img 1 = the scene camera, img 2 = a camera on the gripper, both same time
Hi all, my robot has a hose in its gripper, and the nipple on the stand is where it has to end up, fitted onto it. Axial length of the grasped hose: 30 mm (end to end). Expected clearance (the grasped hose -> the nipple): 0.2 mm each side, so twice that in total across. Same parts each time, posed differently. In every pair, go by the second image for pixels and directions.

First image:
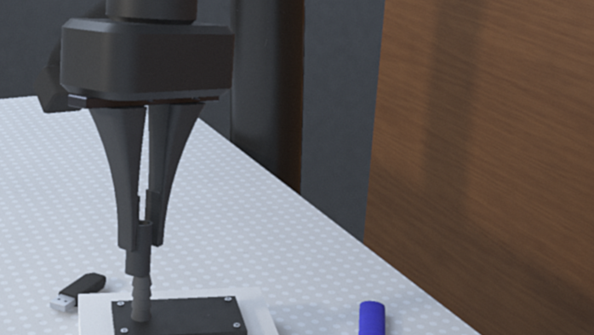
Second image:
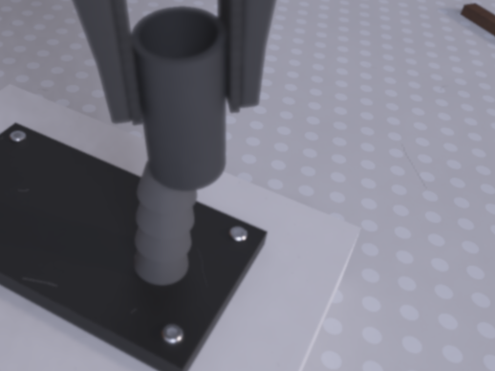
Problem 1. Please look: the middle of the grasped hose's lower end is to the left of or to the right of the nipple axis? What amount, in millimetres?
Right, 3.3 mm
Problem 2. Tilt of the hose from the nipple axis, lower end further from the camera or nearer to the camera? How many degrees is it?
Further, 9 deg
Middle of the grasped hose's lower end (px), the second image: (187, 162)
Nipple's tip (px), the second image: (169, 167)

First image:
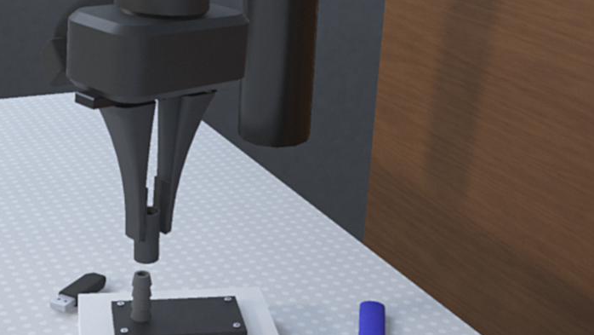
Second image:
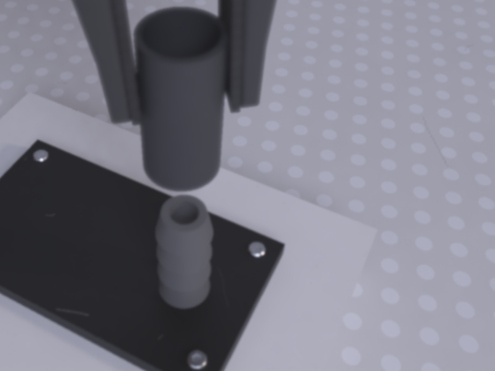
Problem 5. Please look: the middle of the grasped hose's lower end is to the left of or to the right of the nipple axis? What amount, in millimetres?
Left, 0.5 mm
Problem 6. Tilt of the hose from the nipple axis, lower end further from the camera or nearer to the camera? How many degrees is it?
0 deg
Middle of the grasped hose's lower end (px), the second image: (181, 162)
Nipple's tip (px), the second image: (184, 212)

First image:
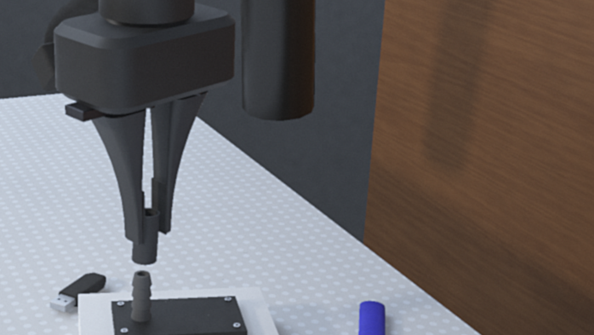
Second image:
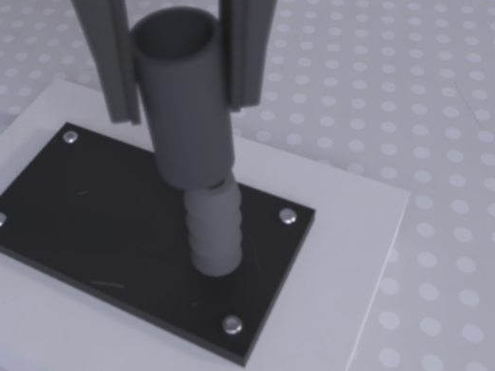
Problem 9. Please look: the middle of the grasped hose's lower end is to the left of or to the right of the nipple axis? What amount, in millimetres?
Left, 2.6 mm
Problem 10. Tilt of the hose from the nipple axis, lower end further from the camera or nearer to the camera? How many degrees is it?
0 deg
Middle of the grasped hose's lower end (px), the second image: (196, 160)
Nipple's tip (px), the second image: (210, 178)

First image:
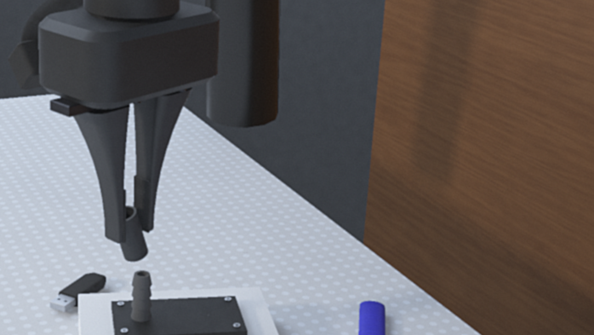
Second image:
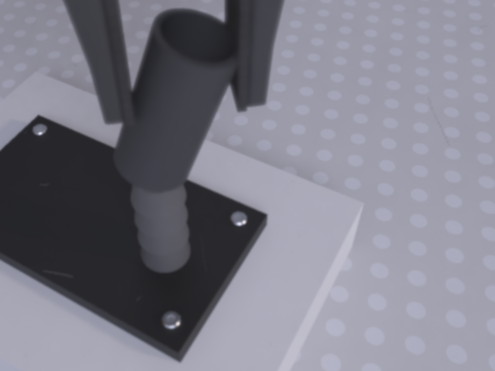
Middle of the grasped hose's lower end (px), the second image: (151, 162)
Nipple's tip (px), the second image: (155, 176)
